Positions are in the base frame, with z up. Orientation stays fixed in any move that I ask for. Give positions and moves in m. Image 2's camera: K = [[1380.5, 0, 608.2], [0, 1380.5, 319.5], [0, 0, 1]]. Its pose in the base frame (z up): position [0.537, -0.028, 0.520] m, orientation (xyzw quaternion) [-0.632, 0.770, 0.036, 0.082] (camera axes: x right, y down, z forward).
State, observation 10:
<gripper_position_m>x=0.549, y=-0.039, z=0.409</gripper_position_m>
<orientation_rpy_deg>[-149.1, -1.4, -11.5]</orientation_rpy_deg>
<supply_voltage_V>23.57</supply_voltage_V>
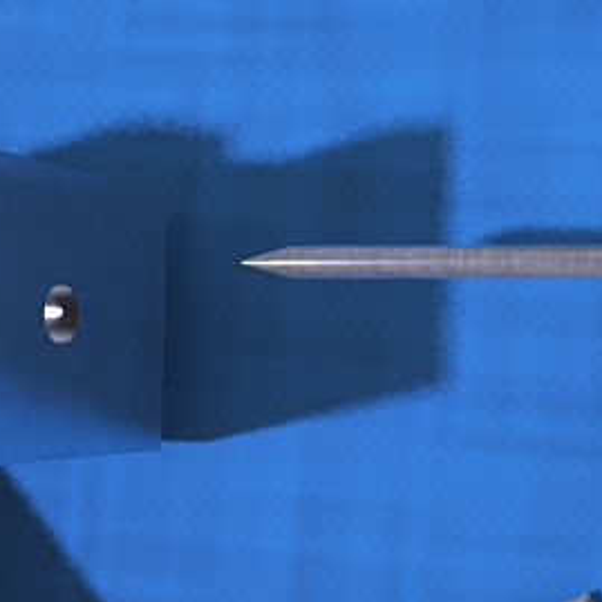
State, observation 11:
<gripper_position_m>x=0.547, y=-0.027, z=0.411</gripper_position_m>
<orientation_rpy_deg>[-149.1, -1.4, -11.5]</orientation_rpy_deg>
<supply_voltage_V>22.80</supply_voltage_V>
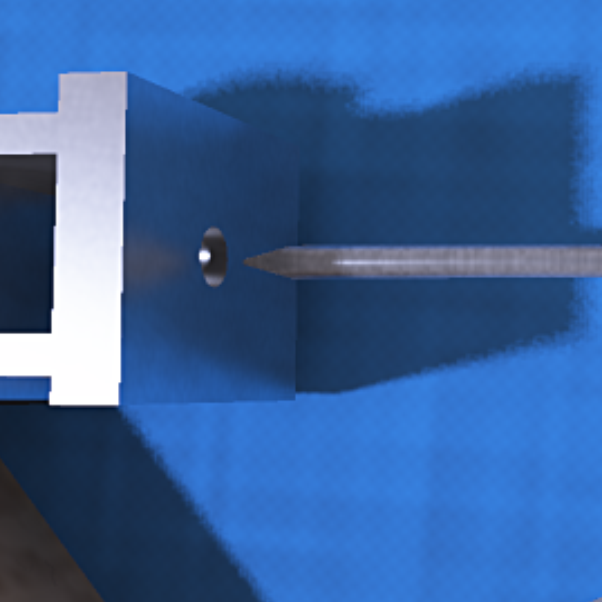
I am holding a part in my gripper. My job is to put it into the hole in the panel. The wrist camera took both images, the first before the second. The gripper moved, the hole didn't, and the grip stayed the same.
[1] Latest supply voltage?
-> 22.80 V
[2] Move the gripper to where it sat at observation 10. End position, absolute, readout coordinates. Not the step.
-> x=0.549, y=-0.039, z=0.409
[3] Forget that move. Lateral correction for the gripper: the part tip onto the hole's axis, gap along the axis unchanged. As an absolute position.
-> x=0.547, y=-0.027, z=0.411
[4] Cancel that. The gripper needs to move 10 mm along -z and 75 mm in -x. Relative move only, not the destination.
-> x=-0.075, y=0.000, z=-0.010
